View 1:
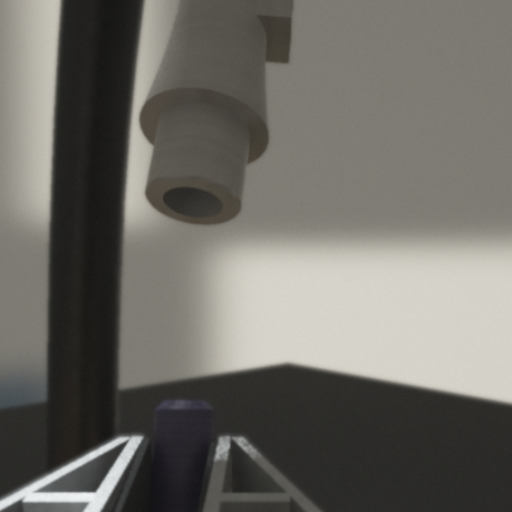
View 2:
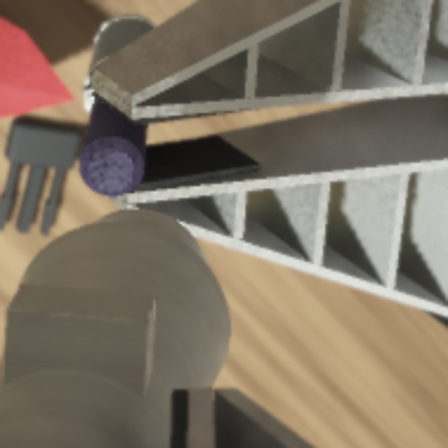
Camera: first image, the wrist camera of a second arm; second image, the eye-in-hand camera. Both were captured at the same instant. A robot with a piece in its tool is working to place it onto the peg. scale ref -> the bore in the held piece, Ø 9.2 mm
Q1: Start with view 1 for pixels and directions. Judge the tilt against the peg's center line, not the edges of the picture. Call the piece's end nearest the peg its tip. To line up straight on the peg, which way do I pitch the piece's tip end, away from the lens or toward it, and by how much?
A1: Away from the lens, 4.7°
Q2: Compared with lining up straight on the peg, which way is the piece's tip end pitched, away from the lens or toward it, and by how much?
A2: Toward the lens, 4.7°
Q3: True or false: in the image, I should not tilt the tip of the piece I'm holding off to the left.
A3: True
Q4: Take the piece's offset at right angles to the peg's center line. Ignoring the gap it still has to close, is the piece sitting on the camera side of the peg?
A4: Yes
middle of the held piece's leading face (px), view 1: (193, 203)
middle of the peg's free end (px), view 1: (185, 401)
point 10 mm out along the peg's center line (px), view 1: (187, 334)
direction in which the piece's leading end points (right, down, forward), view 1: [-0.10, 0.93, -0.35]
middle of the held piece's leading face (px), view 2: (138, 274)
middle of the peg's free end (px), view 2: (110, 170)
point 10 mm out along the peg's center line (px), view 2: (105, 202)
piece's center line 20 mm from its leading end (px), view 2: (108, 359)
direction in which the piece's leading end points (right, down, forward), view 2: [0.09, -0.25, 0.96]
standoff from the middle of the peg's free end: 29.4 mm
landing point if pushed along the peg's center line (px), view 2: (148, 166)
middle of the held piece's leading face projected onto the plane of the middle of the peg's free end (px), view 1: (185, 399)
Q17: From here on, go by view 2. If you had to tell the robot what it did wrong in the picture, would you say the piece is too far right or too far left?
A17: I'd say it's too far right.
